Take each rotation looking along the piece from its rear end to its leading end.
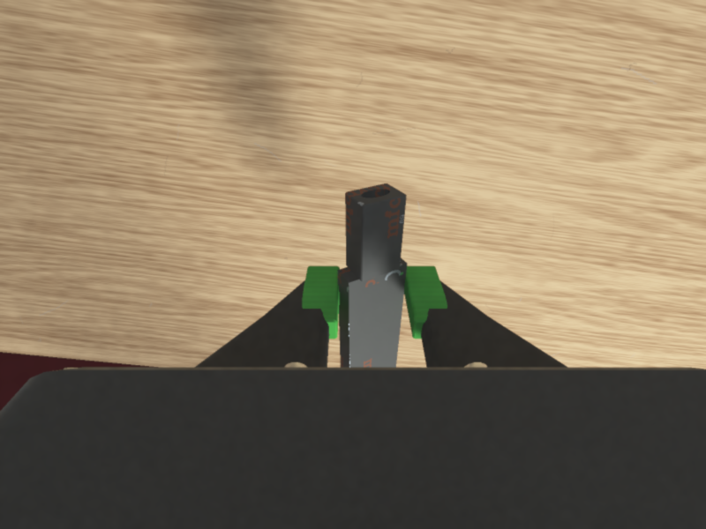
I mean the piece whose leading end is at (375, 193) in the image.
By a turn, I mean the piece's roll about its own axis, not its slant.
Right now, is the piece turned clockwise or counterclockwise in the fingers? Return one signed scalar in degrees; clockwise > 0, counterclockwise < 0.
29
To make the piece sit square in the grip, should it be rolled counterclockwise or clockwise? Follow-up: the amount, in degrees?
Counterclockwise, 29°
